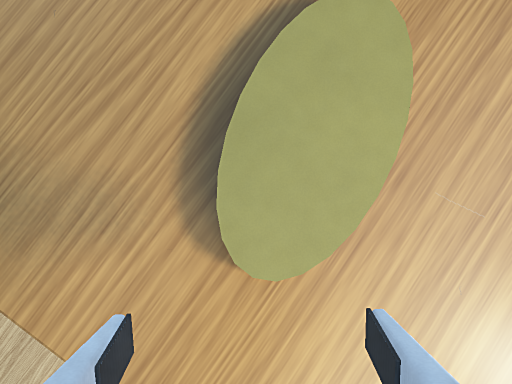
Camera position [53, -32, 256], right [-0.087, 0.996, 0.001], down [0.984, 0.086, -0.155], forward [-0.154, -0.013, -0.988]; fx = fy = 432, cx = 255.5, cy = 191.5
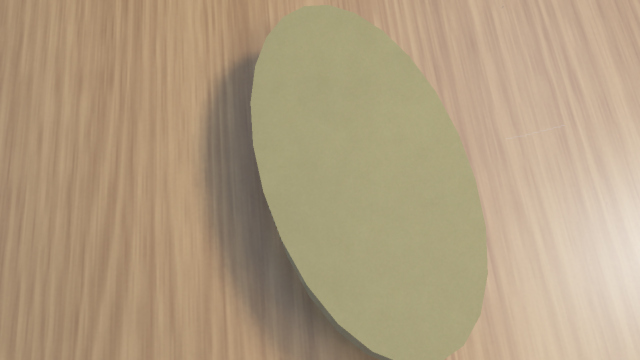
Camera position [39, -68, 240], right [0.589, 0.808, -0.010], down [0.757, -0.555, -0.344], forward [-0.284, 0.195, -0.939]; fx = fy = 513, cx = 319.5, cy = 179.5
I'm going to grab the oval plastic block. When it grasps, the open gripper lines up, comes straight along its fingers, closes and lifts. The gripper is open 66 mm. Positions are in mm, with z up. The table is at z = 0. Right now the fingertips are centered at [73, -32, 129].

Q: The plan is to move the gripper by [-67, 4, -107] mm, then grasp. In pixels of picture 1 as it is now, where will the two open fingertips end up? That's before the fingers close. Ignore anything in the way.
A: [210, 175] and [329, 172]

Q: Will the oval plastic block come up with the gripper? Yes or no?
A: No
